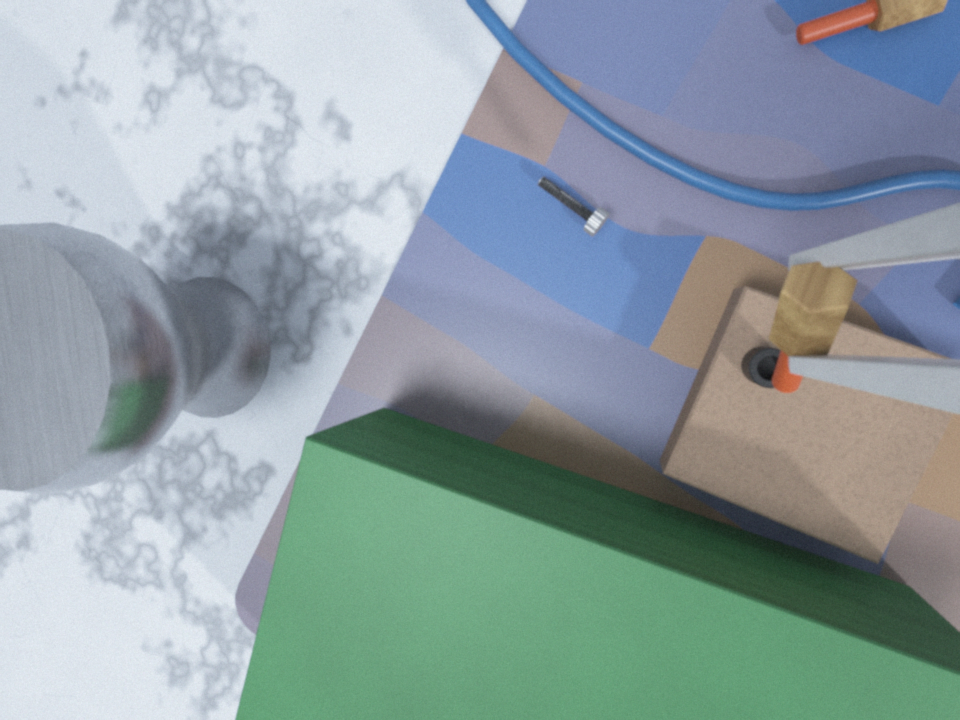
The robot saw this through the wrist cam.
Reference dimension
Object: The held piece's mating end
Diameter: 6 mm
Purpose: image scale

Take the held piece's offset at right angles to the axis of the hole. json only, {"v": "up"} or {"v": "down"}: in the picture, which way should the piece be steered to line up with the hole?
{"v": "up"}

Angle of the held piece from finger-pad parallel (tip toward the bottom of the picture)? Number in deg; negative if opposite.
33.9

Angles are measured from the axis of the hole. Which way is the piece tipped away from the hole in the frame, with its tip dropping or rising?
dropping

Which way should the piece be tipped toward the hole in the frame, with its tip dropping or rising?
rising

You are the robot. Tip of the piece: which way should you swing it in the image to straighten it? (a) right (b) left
b

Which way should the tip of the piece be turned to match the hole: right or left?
Left

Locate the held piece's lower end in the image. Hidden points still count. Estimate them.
[785, 382]

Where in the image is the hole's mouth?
[770, 368]

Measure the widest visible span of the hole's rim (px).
28 px

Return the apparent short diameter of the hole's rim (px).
25 px

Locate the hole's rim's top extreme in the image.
[771, 355]

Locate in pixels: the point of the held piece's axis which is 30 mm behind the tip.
[810, 311]

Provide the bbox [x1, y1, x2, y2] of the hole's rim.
[757, 355, 784, 381]

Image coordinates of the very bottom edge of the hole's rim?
[770, 381]

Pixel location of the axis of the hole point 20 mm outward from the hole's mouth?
[790, 374]

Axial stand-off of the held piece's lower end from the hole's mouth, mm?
Unclear from nearly end-on: about 15 to 35 mm. A side view would settle it.

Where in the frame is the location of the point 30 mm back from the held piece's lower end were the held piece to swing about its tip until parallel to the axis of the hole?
[827, 399]

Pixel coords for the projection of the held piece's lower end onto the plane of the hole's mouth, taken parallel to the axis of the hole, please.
[759, 372]

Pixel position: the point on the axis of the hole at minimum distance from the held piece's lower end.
[799, 377]

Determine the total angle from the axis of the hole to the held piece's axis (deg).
34.1 degrees
